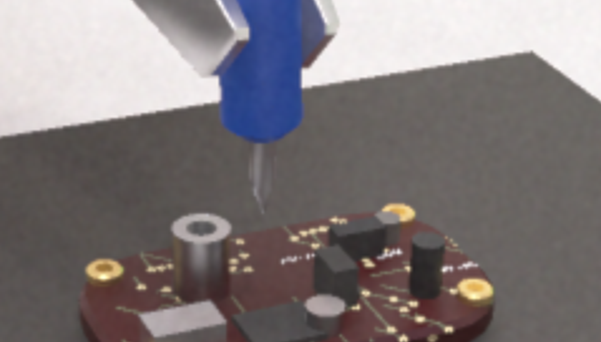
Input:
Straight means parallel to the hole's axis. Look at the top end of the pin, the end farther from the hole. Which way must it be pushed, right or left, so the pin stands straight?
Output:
Right
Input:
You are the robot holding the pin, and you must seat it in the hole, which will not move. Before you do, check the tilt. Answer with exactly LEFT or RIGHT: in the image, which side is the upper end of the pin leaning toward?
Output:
LEFT
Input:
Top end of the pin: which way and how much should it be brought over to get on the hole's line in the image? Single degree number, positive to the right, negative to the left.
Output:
2.2°
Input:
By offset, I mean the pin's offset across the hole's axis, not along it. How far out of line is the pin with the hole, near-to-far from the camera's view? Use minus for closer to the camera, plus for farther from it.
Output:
-3.4 mm
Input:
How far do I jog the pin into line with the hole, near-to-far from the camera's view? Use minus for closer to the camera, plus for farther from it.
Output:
+3.4 mm
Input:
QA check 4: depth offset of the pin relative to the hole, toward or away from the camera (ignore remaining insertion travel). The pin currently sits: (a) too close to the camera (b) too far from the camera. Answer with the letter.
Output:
a
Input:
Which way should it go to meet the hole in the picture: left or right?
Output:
Left
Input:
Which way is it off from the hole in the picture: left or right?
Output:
Right
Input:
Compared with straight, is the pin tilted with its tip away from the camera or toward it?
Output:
It's tilted with its tip away from the camera.
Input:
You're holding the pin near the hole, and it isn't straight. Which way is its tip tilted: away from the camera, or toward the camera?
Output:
away
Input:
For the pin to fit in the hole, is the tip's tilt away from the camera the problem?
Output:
Yes
